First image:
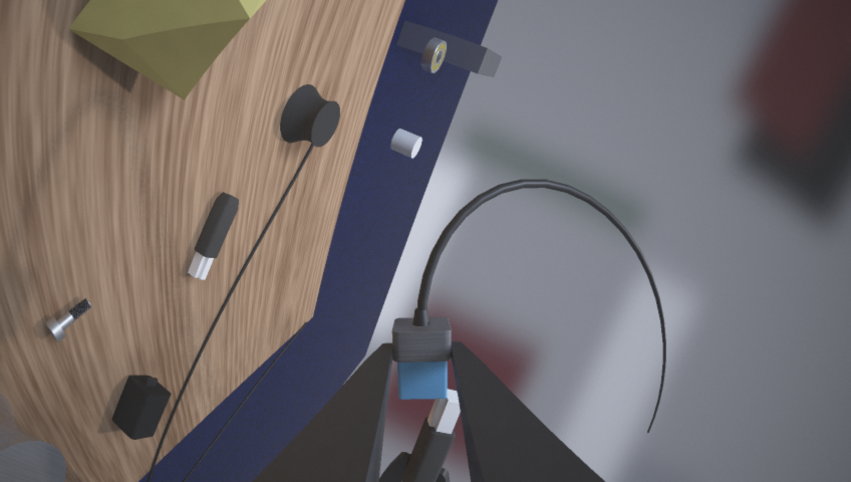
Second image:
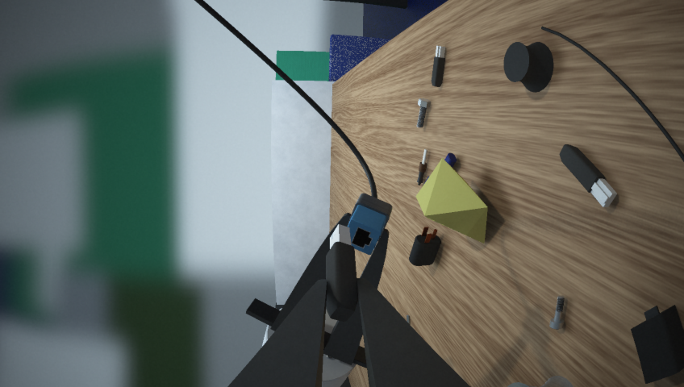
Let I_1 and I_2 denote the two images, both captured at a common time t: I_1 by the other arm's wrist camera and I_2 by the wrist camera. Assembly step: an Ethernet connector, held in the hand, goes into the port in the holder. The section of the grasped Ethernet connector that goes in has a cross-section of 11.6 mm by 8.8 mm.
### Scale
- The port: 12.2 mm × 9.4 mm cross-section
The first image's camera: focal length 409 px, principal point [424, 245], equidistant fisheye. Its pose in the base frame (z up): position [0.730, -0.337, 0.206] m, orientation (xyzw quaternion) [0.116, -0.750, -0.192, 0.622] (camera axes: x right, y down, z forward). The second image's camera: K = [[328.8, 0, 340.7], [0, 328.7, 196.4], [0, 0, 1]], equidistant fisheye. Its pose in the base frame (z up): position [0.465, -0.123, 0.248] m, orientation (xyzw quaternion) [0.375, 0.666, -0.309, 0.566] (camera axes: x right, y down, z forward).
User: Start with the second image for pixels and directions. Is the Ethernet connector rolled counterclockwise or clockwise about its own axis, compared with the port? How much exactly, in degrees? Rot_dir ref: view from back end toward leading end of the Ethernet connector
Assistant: Clockwise, 10 degrees
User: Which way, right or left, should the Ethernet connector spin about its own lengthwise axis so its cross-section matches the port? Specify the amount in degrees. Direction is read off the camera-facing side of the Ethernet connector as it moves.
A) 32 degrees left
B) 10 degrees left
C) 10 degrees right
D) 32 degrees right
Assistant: B
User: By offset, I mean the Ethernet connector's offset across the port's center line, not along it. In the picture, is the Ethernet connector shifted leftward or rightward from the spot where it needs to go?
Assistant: It's shifted leftward.
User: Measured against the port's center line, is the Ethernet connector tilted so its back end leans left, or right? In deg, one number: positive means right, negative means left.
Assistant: 19
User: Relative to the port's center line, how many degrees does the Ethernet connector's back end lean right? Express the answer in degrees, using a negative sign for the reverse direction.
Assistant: 19
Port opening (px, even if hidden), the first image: [422, 389]
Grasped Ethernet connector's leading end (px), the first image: [452, 395]
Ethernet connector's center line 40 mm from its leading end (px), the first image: [421, 471]
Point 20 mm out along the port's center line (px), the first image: [423, 432]
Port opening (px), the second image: [360, 237]
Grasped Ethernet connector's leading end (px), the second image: [339, 232]
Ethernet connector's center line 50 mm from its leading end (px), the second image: [341, 306]
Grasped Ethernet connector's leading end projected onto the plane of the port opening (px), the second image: [341, 229]
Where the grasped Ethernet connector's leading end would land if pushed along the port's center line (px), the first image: [452, 389]
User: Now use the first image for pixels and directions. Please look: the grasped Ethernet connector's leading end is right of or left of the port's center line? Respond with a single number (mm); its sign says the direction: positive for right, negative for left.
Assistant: 12.0
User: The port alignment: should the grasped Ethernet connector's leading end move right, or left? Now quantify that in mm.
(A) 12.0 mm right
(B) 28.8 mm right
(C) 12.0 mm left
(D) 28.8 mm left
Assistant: C
